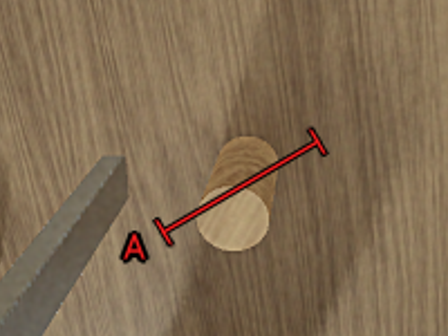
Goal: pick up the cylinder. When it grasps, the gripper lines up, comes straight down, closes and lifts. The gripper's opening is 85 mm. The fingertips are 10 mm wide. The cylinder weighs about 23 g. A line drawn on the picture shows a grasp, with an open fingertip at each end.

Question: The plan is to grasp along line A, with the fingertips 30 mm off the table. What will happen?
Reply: It's held firmly, and lifts cleanly.
